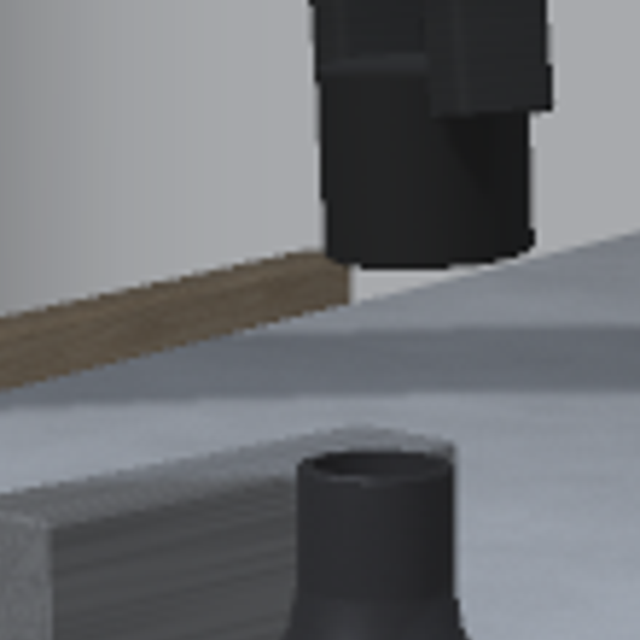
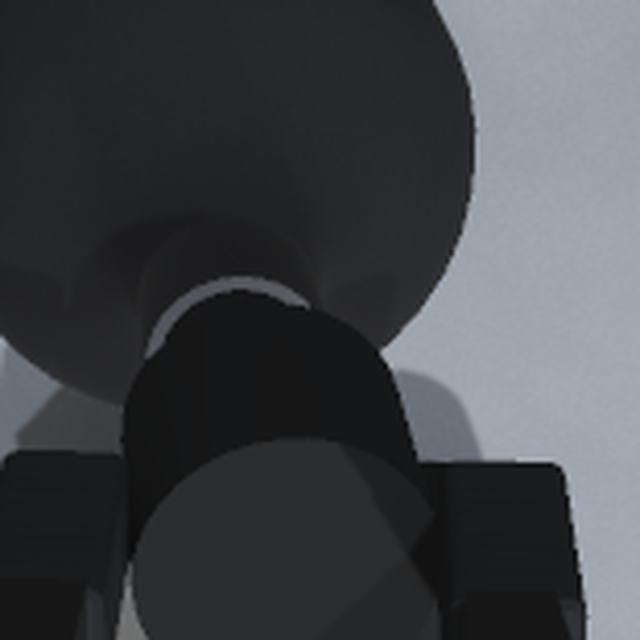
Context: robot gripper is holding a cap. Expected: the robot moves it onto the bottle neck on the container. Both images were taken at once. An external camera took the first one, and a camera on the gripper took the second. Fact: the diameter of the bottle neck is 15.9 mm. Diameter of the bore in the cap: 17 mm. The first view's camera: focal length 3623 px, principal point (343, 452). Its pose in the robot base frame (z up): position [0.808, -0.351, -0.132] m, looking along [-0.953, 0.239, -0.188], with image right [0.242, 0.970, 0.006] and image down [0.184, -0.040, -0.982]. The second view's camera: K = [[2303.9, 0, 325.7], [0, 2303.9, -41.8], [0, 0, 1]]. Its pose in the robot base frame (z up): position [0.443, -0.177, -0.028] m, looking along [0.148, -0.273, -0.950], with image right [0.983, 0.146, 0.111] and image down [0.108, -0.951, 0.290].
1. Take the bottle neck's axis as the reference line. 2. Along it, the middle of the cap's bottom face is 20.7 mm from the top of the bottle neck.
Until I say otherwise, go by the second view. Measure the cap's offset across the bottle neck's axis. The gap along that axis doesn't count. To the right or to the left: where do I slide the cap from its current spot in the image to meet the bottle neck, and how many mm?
To the left, 1.0 mm

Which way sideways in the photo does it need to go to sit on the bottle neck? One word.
left

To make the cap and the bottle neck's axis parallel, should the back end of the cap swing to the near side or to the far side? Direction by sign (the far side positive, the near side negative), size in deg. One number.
-4

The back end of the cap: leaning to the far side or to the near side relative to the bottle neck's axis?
far side

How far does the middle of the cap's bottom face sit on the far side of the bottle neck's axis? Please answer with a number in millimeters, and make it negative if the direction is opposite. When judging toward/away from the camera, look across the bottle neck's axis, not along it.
-5.2

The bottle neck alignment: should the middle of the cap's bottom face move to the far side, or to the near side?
far side
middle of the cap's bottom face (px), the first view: (429, 252)
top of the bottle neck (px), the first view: (376, 464)
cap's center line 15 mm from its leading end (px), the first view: (422, 98)
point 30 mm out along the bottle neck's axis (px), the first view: (379, 158)
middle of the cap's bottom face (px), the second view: (261, 425)
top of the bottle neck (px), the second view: (238, 361)
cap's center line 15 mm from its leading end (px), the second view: (283, 545)
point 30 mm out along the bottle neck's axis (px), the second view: (270, 556)
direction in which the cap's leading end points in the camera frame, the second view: [-0.12, -0.35, 0.93]
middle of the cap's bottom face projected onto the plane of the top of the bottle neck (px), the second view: (240, 303)
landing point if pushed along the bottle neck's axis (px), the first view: (426, 461)

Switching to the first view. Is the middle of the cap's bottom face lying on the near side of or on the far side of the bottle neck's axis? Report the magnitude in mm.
far side, 1.9 mm

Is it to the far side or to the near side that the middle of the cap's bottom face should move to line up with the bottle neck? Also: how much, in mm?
near side, 1.9 mm
